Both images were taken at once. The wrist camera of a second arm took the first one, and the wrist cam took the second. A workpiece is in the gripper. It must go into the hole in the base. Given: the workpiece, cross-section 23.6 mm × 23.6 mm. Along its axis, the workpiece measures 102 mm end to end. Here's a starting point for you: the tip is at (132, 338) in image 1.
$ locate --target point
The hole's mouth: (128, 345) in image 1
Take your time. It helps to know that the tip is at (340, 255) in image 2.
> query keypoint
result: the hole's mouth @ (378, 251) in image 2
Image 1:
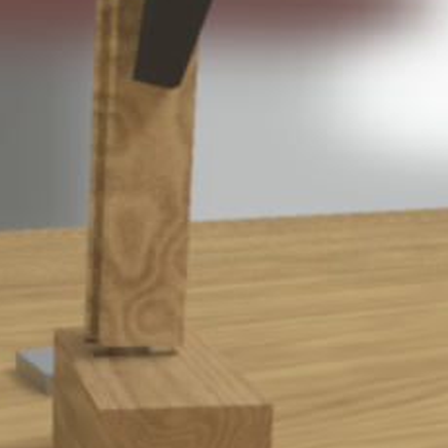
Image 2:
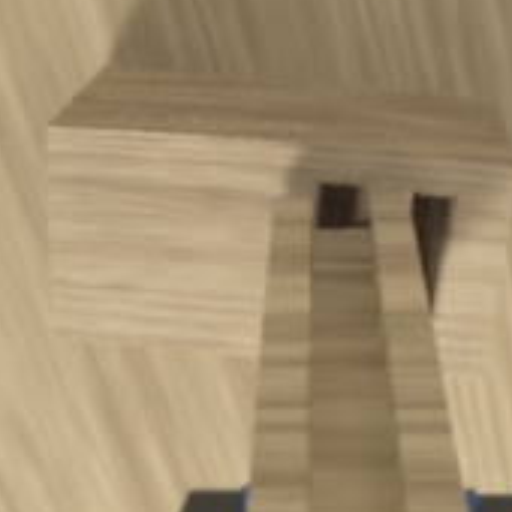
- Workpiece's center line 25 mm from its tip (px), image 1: (136, 254)
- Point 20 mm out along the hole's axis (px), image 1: (130, 280)
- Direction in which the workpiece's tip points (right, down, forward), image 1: [-0.04, 0.99, 0.16]
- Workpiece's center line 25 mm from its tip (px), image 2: (343, 324)
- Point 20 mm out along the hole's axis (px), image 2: (379, 300)
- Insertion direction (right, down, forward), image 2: [0.01, -0.56, 0.83]
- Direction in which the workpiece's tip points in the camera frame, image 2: [-0.04, -0.58, 0.81]
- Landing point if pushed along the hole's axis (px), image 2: (341, 246)
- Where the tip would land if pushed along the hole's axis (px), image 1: (132, 350)
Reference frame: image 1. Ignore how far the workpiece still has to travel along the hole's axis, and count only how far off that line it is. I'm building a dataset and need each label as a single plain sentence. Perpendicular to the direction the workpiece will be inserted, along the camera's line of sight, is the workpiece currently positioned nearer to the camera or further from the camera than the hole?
It is positioned nearer to the camera.
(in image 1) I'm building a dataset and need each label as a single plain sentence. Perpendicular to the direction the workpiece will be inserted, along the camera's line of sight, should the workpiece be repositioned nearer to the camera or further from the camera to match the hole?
It should be repositioned further from the camera.
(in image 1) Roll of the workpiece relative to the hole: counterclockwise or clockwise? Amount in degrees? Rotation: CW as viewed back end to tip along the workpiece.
Counterclockwise, 5°
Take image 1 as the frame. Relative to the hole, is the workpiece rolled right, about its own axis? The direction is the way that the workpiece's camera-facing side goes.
Yes
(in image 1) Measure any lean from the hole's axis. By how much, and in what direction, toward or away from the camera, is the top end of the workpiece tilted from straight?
3° away from the camera
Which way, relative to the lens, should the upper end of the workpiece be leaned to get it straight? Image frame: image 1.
Toward the lens
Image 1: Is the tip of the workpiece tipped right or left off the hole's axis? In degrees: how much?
Left, 1°
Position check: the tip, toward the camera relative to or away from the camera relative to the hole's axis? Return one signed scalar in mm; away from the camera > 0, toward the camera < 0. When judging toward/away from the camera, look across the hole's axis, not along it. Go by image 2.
-0.8
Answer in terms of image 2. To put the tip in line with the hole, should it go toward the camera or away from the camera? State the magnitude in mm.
Away, 0.8 mm
